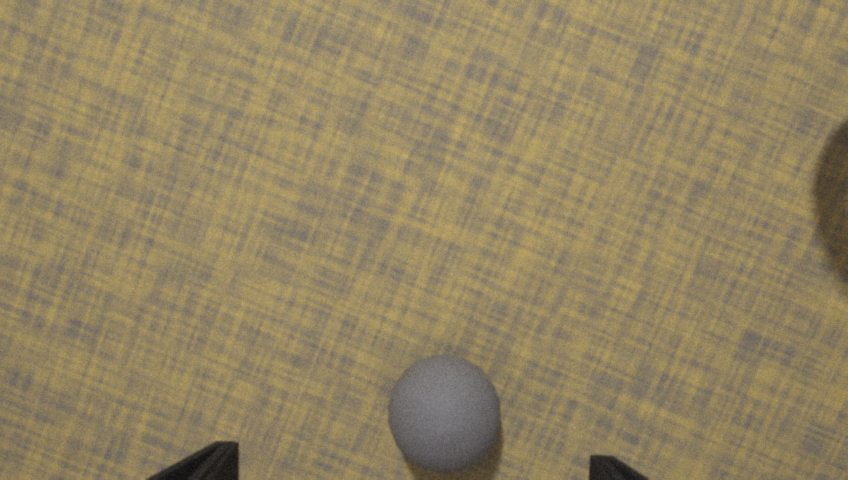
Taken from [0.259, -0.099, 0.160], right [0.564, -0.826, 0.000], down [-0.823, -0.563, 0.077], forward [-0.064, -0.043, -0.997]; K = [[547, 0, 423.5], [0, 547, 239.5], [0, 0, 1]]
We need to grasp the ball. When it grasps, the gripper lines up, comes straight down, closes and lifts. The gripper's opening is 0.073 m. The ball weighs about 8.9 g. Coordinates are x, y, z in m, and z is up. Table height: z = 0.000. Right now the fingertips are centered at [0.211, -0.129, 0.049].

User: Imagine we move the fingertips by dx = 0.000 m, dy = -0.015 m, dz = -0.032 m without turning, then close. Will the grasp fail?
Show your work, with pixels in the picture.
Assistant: Open fingertips: [326, 432] and [597, 442]
Their height above the table: 0.017 m
Way in: clear.
The fingers overlap it by 0.014 m from their tips.
Width at the pads: 0.029 m
Once gripped, the pads press on it about 15° from head-on.
Weight: about 8.9 g
Center of mass: [444, 412], 0.006 m horizontally from the middle of where it's gripped
The pads can hold that.
Answer: No.
